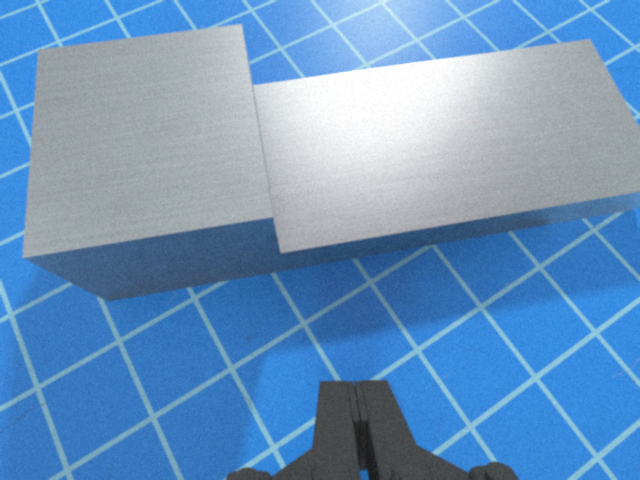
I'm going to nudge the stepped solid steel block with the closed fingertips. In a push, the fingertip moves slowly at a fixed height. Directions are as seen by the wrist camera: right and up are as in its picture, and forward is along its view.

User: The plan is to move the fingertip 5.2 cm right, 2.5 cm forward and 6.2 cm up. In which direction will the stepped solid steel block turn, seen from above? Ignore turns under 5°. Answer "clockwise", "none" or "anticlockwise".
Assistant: anticlockwise

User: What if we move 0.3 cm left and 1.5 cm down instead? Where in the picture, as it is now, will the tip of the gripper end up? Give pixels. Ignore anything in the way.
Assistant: (341, 462)
